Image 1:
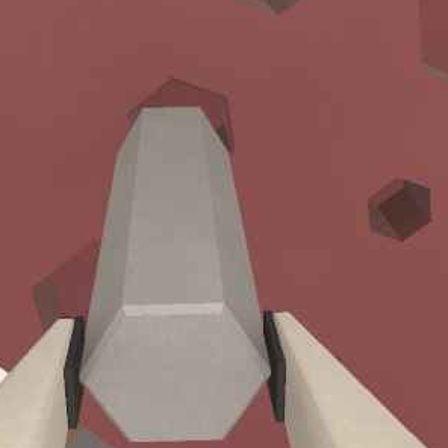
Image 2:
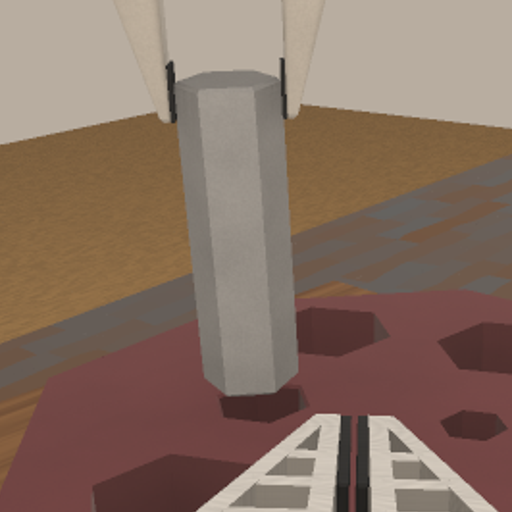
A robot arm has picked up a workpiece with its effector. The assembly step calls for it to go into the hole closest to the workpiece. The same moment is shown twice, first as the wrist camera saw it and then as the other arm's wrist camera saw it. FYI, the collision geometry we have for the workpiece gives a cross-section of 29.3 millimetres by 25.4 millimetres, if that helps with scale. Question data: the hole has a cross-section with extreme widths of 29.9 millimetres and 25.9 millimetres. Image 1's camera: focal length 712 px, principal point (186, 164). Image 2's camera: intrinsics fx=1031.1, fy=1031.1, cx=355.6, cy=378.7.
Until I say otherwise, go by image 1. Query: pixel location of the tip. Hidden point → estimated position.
(172, 151)
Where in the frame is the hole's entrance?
(181, 133)
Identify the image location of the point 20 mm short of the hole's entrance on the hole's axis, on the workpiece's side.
(183, 157)
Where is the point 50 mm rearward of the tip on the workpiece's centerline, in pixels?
(173, 244)
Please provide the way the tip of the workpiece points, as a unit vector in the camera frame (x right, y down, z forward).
[-0.02, -0.39, 0.92]
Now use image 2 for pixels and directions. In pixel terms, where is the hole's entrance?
(262, 400)
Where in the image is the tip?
(251, 377)
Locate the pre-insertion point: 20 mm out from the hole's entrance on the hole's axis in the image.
(258, 342)
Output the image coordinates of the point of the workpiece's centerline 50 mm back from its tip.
(239, 223)
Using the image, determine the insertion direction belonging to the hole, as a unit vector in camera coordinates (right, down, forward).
[0.03, 0.91, 0.42]
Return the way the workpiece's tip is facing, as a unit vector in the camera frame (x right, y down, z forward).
[0.03, 0.89, 0.46]
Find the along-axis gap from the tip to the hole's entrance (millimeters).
9.2 mm
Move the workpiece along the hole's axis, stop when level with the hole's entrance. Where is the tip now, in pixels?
(253, 404)
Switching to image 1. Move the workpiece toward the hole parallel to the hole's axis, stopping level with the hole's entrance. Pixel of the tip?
(172, 140)
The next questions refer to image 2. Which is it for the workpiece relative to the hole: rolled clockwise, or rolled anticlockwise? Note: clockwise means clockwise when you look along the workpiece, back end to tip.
anticlockwise
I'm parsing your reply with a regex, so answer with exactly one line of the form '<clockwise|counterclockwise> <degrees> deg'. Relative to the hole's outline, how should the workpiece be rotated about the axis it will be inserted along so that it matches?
clockwise 22 deg
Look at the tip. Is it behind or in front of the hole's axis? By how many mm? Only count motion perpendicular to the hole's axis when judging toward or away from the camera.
in front, 1.9 mm
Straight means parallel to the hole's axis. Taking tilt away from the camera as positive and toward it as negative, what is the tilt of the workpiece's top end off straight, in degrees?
-3°
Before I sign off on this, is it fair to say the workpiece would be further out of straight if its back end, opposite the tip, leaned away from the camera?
No
